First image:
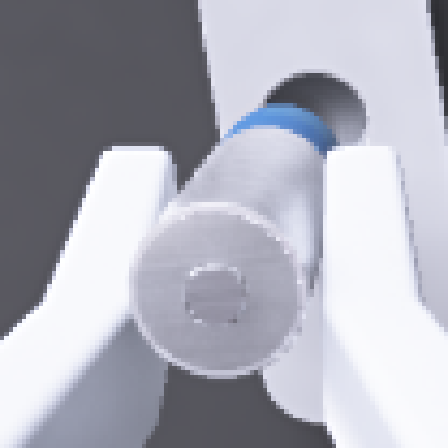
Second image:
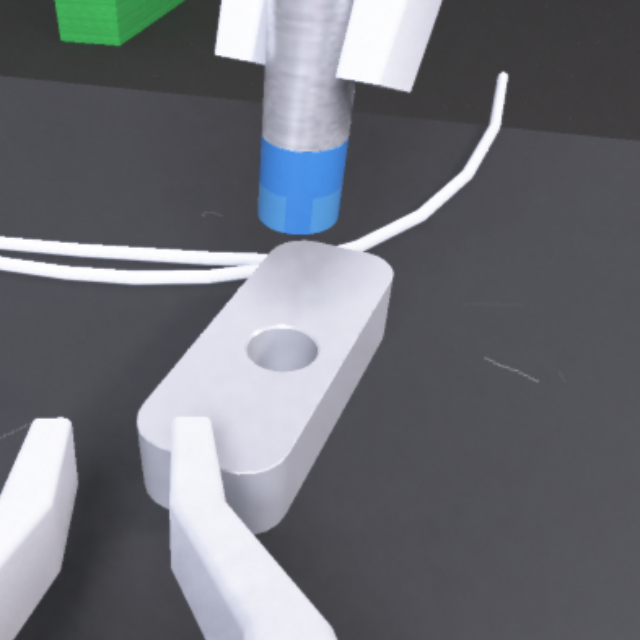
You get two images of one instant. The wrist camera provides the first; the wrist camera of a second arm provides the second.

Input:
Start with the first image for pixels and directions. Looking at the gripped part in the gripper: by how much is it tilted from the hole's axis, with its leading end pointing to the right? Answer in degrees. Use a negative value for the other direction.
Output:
2
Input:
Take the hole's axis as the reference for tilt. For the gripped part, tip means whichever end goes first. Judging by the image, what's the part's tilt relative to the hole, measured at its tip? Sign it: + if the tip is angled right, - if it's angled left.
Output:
2°
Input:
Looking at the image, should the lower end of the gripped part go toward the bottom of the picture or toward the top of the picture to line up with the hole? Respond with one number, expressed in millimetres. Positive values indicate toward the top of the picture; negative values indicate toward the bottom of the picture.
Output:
-1.1
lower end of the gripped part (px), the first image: [281, 166]
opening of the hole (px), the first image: [314, 127]
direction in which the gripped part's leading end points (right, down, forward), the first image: [0.04, -0.14, 0.99]
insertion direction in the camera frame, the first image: [0.00, -0.15, 0.99]
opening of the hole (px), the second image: [282, 347]
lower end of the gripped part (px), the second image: [297, 215]
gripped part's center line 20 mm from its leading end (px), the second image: [305, 130]
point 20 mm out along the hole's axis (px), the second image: [284, 285]
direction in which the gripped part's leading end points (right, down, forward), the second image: [0.03, 0.73, 0.68]
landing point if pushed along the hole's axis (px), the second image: [290, 353]
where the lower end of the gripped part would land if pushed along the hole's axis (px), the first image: [296, 121]
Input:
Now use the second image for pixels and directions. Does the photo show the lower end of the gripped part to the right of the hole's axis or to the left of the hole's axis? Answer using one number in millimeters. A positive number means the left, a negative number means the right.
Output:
-2.2
